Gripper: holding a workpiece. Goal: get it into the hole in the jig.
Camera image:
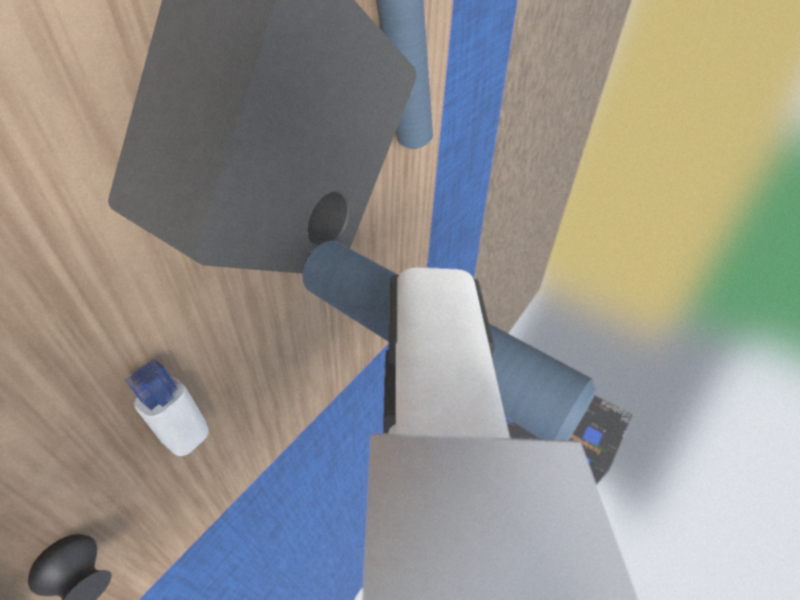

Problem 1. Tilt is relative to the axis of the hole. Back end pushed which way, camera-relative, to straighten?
Away from the camera.

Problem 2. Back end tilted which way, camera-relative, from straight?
Toward the camera.

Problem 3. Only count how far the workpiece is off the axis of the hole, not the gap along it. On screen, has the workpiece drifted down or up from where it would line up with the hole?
Down

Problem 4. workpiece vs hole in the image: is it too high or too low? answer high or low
low

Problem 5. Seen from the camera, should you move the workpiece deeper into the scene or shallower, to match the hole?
Deeper

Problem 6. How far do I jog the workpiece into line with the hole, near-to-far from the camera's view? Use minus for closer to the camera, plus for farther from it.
+3.1 mm
